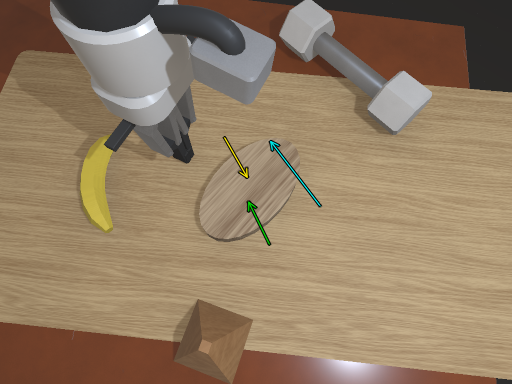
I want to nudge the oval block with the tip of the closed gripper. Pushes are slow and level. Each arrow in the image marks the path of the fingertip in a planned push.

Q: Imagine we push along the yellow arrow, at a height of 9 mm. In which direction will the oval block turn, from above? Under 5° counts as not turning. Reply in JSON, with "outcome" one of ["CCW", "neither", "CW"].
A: {"outcome": "neither"}
